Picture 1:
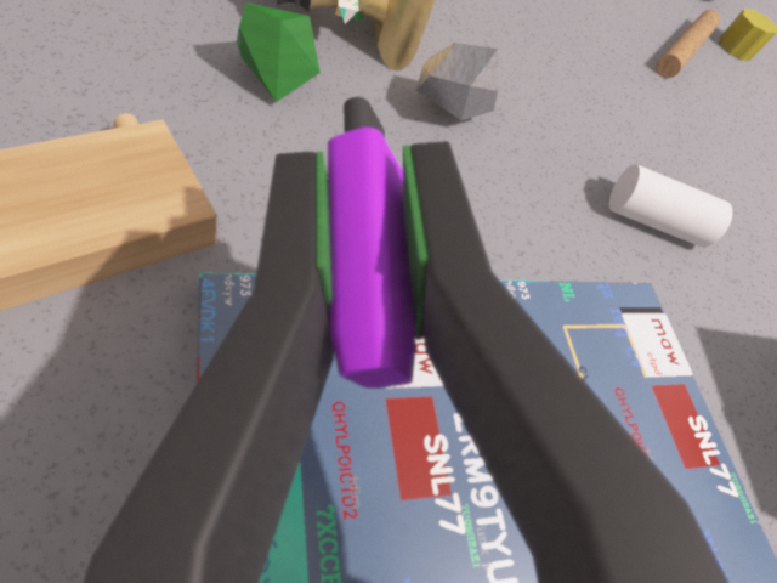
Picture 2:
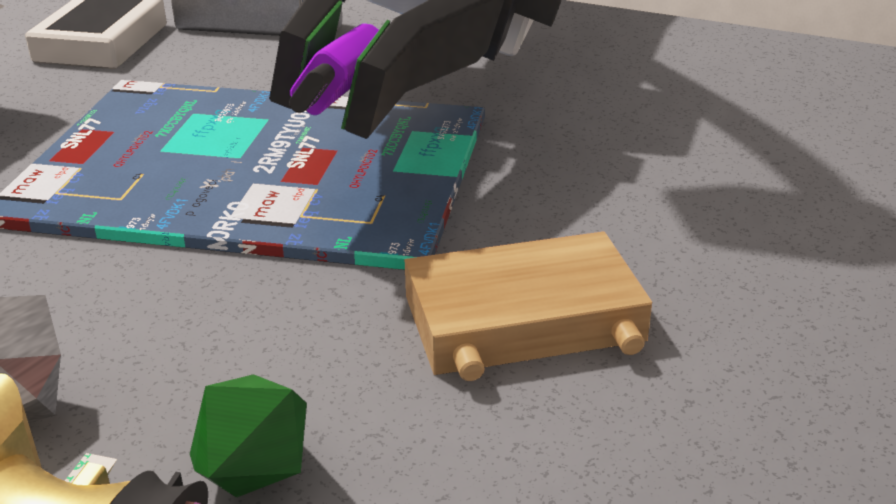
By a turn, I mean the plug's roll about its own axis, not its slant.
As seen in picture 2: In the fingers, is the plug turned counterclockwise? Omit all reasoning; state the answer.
no
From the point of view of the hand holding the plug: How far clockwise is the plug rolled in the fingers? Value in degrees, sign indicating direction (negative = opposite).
-19
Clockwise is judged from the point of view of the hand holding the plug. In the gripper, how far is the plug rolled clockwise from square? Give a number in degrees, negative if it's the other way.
-19
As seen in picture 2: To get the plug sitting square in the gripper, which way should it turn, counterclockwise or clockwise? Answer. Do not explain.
counterclockwise
